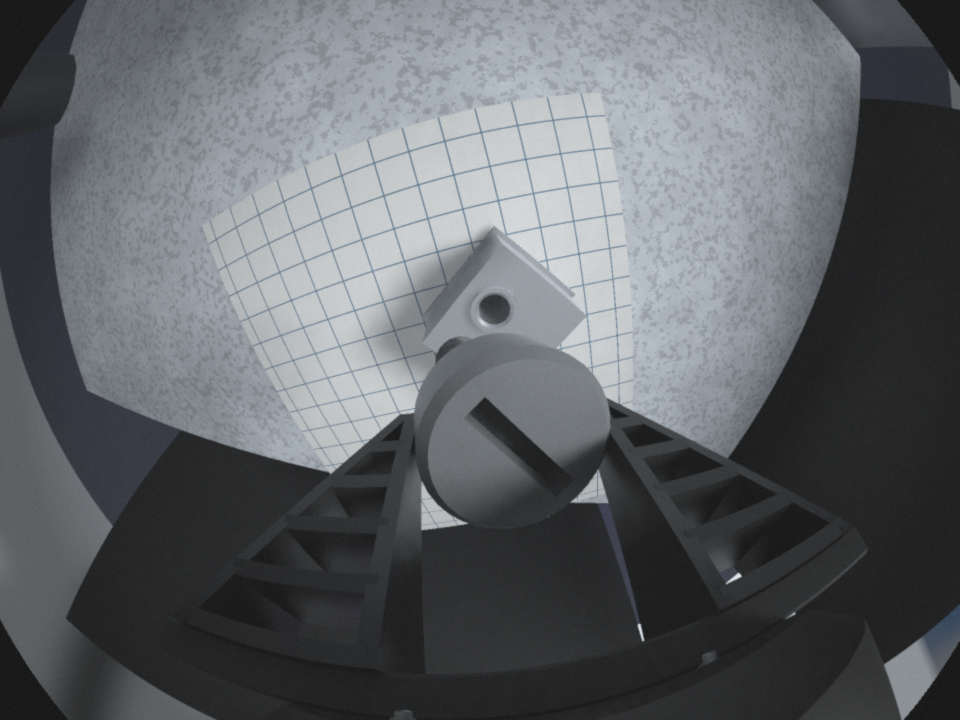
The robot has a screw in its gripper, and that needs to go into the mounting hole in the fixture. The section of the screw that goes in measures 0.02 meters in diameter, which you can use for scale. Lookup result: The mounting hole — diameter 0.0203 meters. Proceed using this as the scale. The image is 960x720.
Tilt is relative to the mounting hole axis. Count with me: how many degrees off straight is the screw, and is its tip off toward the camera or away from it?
15 degrees, away from the camera.

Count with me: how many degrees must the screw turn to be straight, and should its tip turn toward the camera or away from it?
15 degrees, toward the camera.

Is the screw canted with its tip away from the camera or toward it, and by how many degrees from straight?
Tip away from the camera, 15°

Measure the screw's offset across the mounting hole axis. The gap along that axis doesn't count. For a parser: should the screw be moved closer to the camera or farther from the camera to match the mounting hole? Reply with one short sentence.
It should be moved farther from the camera.

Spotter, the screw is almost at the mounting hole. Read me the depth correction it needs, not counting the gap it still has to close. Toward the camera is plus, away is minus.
-13.0 mm

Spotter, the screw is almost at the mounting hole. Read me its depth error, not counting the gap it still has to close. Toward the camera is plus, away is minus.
+13.0 mm

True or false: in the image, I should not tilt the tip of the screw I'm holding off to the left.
True

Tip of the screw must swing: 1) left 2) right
2

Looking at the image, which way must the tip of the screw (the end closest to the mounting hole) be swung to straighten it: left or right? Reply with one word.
right

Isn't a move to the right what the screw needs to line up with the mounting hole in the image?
Yes
